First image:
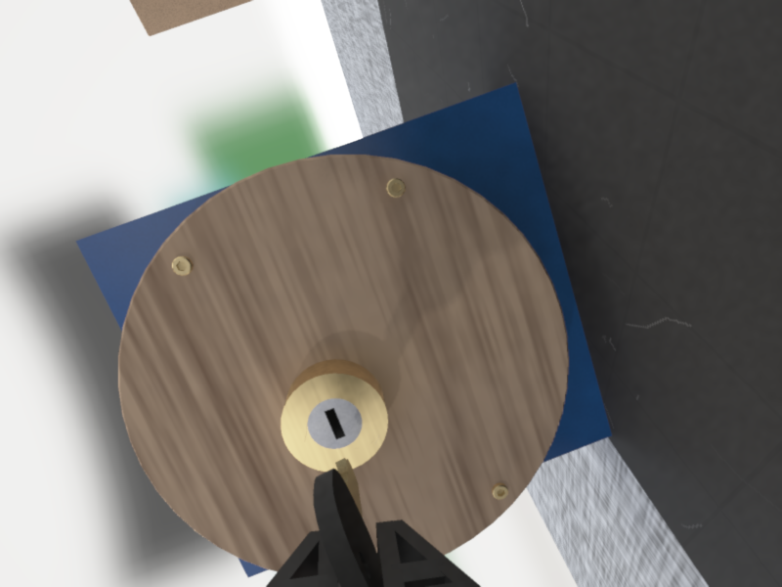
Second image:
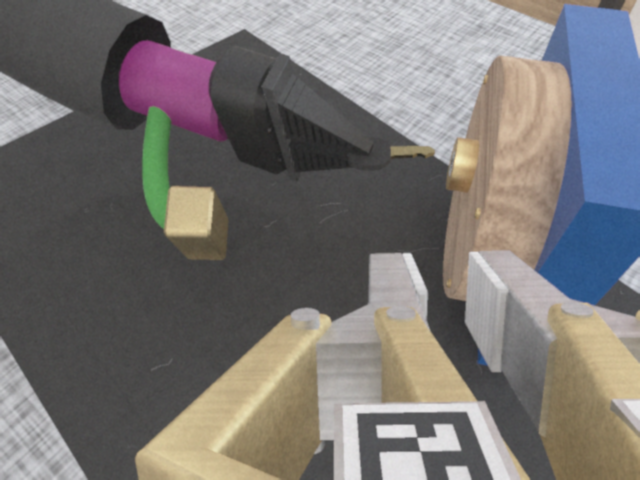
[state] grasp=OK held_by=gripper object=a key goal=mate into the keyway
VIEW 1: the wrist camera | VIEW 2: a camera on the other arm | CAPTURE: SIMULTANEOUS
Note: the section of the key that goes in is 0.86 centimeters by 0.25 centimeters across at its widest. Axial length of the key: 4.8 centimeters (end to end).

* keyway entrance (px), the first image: [335, 423]
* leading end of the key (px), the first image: [345, 465]
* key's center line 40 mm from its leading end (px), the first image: [353, 557]
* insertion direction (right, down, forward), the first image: [-0.10, -0.19, 0.98]
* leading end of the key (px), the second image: [434, 152]
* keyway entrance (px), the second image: [451, 163]
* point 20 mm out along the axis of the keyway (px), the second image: [415, 157]
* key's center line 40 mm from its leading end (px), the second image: [362, 153]
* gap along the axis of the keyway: 9.9 mm
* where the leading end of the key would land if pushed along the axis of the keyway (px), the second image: [452, 155]
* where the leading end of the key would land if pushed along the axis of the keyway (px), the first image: [345, 445]
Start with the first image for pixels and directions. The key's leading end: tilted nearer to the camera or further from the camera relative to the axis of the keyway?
further
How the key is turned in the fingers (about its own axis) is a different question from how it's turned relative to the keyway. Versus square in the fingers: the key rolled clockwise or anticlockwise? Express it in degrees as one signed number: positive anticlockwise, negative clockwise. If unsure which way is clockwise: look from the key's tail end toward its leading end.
20
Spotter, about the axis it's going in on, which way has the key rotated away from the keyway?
Counterclockwise
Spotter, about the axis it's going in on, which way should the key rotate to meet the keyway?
Clockwise
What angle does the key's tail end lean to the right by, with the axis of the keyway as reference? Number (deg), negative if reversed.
1
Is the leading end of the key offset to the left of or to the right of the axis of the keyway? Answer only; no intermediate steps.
right
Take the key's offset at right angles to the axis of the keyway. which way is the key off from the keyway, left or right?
right
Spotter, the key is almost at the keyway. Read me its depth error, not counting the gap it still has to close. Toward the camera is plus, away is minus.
-6.3 mm
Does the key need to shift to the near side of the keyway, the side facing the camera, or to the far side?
near
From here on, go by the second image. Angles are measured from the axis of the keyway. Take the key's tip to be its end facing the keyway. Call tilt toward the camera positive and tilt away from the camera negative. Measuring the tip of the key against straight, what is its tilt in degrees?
-3°
